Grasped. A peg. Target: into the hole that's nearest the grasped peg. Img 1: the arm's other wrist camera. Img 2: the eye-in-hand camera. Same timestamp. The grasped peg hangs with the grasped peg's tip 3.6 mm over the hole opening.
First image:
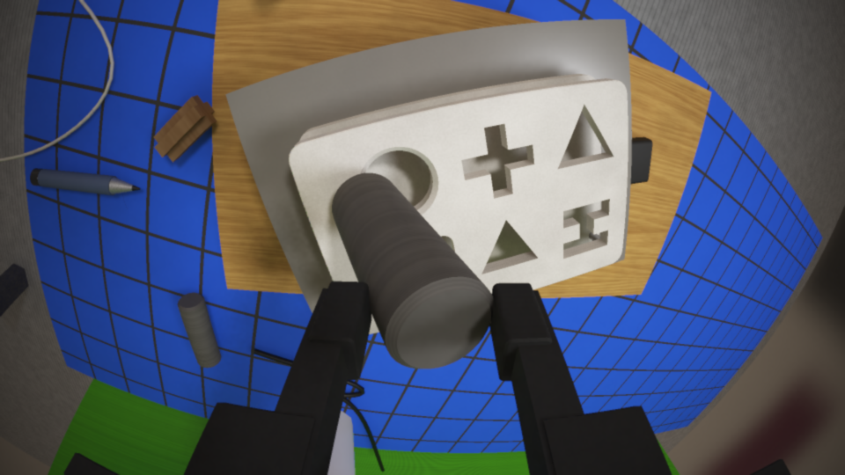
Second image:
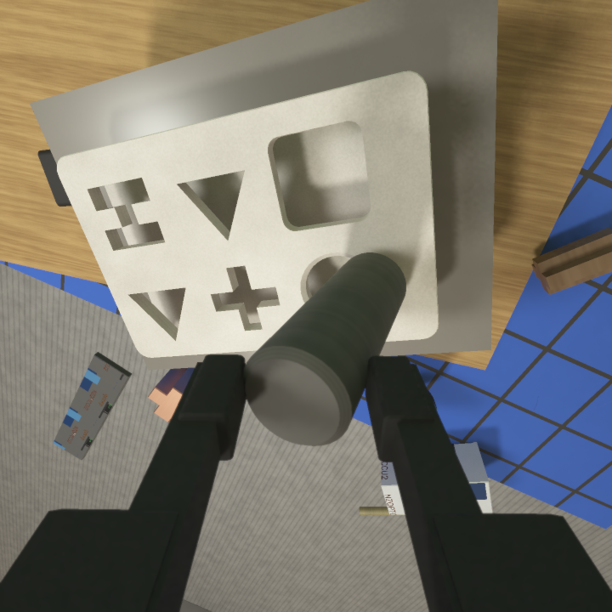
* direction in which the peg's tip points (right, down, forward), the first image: [-0.38, -0.44, 0.82]
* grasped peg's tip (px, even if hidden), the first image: (364, 204)
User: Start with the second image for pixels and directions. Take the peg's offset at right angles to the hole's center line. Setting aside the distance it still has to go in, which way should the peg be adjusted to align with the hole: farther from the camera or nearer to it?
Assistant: Farther
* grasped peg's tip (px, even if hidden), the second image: (372, 284)
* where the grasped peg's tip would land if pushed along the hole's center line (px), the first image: (364, 200)
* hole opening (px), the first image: (398, 186)
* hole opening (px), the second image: (338, 289)
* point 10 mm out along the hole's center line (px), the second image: (335, 299)
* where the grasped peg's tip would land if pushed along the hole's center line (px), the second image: (372, 280)
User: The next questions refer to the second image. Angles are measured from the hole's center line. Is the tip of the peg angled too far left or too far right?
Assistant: Too far right
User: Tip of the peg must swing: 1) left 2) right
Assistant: 1
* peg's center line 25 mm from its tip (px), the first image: (382, 231)
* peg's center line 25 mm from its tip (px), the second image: (354, 309)
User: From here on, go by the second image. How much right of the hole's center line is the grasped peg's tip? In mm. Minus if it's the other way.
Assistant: 13.3
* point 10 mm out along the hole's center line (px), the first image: (401, 195)
